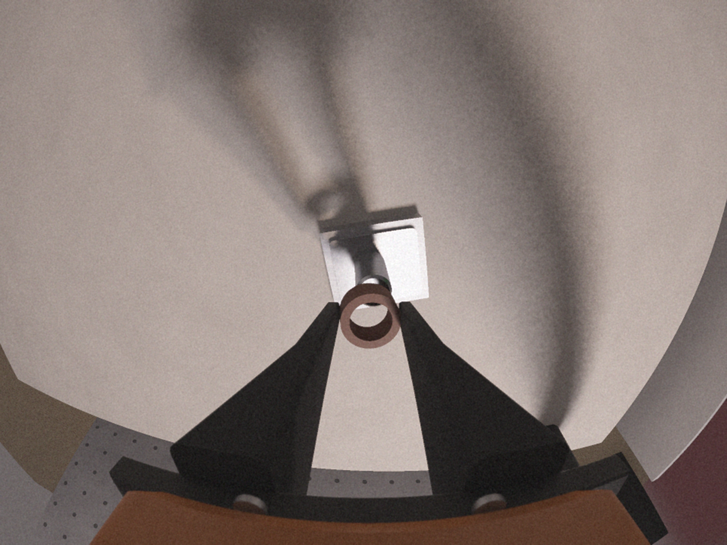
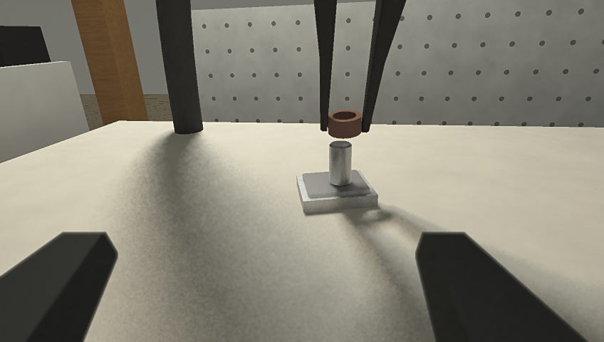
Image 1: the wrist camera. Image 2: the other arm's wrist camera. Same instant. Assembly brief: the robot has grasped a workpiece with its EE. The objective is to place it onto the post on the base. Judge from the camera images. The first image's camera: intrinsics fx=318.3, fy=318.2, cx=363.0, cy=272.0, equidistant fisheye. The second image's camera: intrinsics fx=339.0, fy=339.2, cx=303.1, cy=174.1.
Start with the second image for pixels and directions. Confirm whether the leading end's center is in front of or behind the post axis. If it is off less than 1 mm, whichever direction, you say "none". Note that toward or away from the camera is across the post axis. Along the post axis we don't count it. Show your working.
The second image: leading end at x=344, y=132, post at x=340, y=143
The first image: leading end at x=367, y=309, post at x=374, y=292
Let g be the gap along the axis, d the offset away from the second image's camera, and s the offset to the right in the second image
s ≈ 3.4 mm
In the second image it looks 9.7 mm out along the axis: 0.95 g + 0.3 d = 9.7
In the first image it looks 7.8 mm out along the axis: 0.48 g + 0.85 d - 0.2 s = 7.8
Solving: g = 8.6 mm, d = 5.1 mm
=> Behind

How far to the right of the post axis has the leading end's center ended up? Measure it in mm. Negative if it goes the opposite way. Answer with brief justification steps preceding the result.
Leading end at x=344, y=132, post at x=340, y=143
Gap along the axis ≈ 8.6 mm
Pushed straight on, it lands at x=344, y=141
Its miss has a component of 4.0 px to the right
Scale that way ≈ 1.16 px/mm
Offset = 4.0 / 1.16 = 3.4 mm
=> 3.4

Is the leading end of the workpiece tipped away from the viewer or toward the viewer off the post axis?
Away
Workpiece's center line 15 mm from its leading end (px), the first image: x=371, y=322
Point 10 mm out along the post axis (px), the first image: x=375, y=302
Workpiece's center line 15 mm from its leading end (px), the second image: x=344, y=115
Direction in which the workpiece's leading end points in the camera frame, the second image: [0.08, 0.87, 0.49]
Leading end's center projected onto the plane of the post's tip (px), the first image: x=366, y=300

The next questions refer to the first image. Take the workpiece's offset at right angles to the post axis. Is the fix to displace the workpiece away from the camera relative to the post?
No

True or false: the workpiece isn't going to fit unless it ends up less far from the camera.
True
